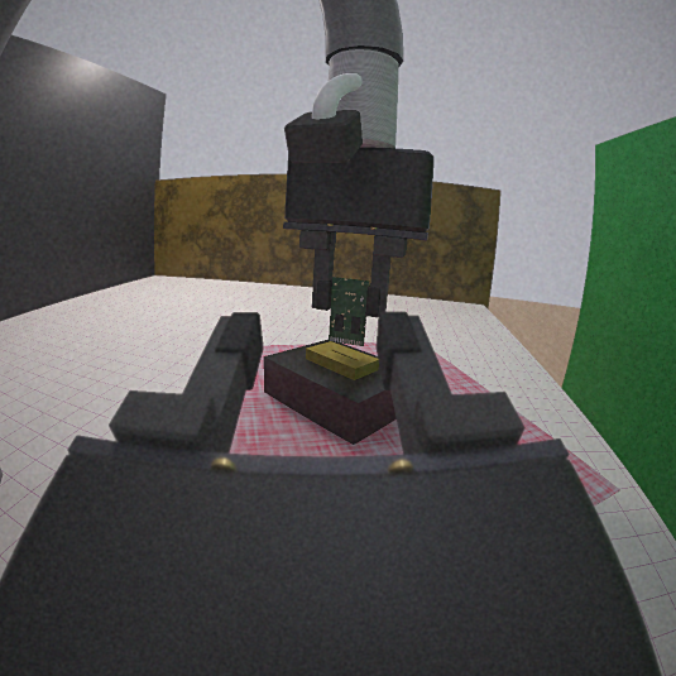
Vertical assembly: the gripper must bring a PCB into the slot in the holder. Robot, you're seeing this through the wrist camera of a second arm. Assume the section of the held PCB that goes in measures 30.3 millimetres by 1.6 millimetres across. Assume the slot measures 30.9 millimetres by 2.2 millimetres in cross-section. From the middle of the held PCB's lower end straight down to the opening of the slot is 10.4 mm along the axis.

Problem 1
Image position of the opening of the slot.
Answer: (345, 355)
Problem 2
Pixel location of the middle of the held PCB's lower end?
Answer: (346, 343)
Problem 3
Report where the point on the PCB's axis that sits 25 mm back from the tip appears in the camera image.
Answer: (348, 314)
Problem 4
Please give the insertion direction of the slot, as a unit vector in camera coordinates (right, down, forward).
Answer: [-0.05, 0.96, 0.27]
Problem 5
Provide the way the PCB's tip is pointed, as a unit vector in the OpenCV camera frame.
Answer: [-0.06, 0.96, 0.27]
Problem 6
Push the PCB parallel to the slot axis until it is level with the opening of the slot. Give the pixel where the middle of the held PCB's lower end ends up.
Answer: (345, 355)
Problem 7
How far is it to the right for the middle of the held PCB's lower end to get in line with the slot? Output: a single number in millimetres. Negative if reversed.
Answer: 0
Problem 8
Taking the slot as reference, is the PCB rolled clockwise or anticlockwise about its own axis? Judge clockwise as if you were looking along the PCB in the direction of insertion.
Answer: Anticlockwise
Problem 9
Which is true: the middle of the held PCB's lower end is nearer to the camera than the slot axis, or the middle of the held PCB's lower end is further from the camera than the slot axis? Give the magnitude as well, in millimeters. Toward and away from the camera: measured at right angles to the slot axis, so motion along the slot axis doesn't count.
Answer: Can't tell exactly from this view: probably between 8 mm nearer and 5 mm further. A closer look or another angle would help.
